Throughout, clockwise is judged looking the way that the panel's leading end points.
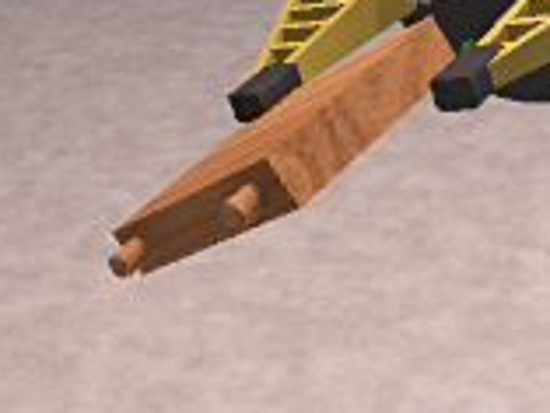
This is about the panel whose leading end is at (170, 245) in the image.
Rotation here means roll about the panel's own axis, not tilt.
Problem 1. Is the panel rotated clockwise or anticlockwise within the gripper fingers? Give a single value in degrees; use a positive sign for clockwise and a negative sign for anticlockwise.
18
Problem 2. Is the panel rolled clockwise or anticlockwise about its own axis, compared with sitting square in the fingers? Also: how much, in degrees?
18° clockwise
